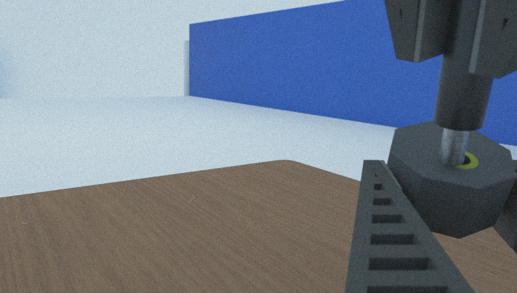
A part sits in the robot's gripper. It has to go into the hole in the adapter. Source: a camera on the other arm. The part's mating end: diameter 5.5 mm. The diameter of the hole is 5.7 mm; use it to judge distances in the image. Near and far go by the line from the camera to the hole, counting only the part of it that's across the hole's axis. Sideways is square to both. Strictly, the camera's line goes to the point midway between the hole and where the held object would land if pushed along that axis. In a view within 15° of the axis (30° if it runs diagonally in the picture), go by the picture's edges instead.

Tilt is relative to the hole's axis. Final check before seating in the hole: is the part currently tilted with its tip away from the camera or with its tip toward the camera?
It is tilted with its tip 3° toward the camera.
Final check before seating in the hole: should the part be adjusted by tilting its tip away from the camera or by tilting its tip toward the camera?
It should be adjusted by tilting its tip 3° away from the camera.
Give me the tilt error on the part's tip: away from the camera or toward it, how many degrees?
Toward the camera, 3°
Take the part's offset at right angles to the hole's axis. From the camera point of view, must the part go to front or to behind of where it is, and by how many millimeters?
To behind, 4 mm
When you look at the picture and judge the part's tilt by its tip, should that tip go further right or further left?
The tip should go further left.
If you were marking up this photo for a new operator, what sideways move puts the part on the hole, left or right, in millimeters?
Right, 1 mm
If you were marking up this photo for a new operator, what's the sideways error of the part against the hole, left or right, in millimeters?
Left, 1 mm
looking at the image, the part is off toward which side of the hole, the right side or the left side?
the left side
